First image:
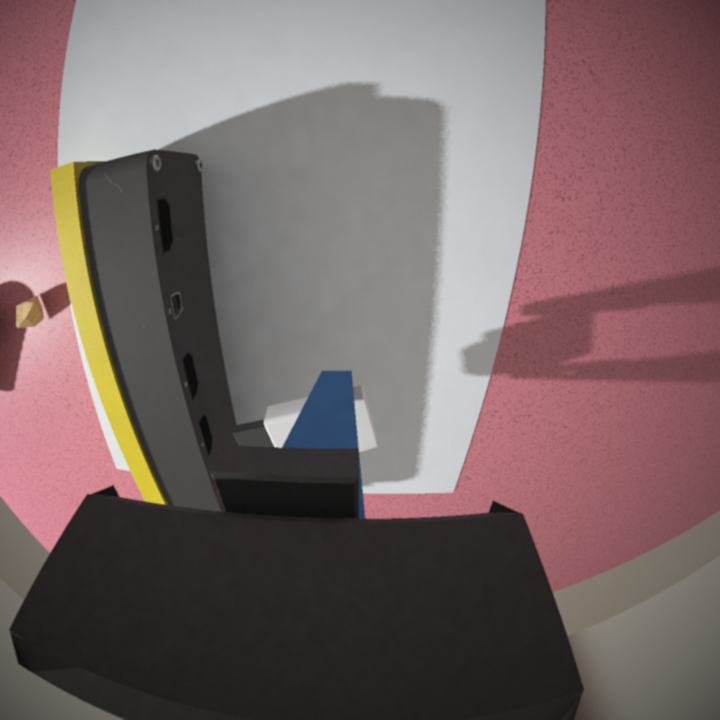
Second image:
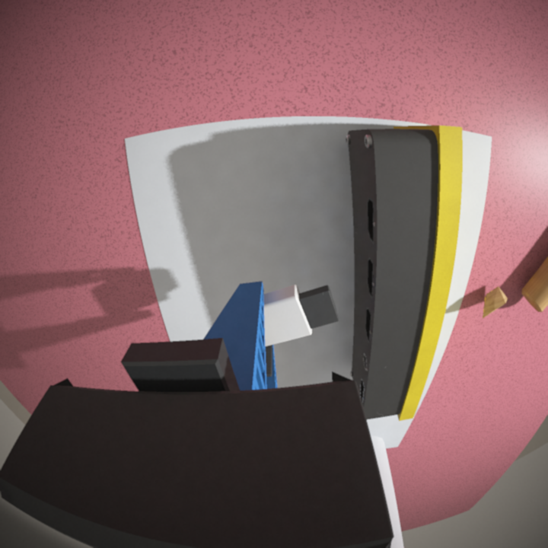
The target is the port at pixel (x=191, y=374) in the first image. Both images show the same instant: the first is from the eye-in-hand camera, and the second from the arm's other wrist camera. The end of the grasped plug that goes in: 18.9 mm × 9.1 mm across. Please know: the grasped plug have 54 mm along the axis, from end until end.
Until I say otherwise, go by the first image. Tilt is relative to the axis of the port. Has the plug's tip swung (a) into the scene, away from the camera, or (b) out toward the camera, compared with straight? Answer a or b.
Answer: a

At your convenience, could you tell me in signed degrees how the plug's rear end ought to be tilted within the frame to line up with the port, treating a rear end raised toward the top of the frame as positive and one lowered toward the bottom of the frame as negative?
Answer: -12°

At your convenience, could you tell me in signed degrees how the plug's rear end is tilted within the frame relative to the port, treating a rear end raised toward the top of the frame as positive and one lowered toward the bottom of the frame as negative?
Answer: +12°

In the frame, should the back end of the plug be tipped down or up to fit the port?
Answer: down

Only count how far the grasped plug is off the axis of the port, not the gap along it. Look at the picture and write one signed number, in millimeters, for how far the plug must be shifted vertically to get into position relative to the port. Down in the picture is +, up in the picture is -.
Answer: -29.1 mm

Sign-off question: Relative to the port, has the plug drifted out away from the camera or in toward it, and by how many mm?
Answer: Out away from the camera, 5.0 mm
